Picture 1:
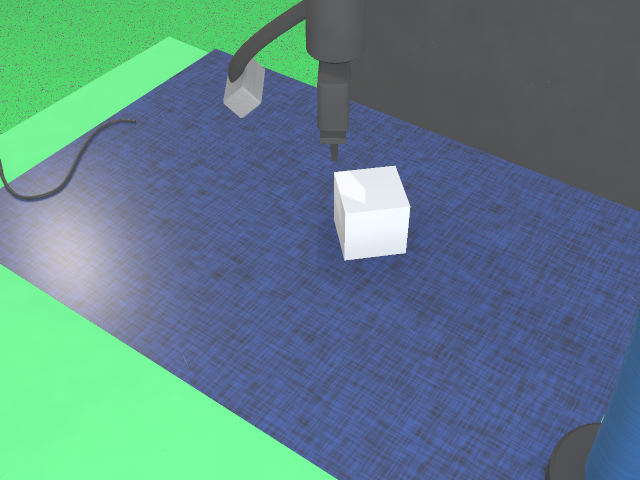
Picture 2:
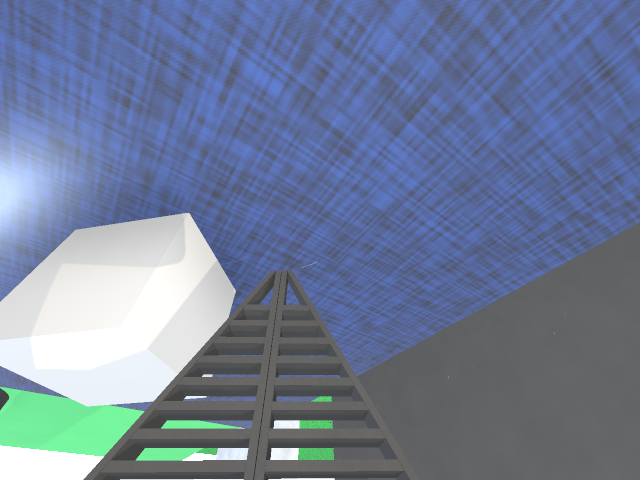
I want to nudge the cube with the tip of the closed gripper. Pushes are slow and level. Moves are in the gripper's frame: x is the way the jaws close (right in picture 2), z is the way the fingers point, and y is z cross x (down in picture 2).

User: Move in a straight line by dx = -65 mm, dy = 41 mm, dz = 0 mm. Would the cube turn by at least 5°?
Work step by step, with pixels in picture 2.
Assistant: The push goes from (282, 276) to (138, 337).
In picture 2, it goes mostly left.
The center of mass is at (137, 309). Projected to the push's height, it's at (127, 327).
The push's line passes below the center of mass.
Pushing left, below the center of mass, turns it clockwise.
Answer: Yes

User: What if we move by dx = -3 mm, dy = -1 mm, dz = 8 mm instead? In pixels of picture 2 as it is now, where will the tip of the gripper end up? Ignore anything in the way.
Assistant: (275, 257)

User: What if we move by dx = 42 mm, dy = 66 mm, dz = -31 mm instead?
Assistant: (383, 436)

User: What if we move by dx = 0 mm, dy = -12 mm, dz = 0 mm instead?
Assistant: (280, 251)

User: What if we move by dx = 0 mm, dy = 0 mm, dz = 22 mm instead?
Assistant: (287, 234)

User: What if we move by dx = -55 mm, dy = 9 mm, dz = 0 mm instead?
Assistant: (130, 291)

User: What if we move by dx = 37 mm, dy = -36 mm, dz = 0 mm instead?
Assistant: (417, 184)
